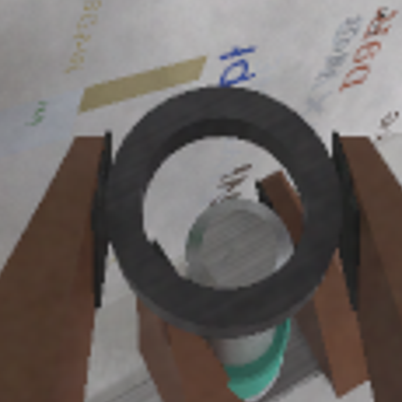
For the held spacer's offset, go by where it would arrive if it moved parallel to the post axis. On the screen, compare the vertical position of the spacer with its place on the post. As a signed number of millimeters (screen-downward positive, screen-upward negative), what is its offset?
-1.0 mm

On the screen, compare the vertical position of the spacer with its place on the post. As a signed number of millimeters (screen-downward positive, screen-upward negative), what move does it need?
+1.0 mm

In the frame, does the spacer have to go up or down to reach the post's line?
It has to go down in the frame.

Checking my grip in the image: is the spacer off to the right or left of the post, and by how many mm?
Left, 2.2 mm

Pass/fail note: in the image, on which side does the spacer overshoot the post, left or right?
Left

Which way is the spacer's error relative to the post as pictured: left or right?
Left
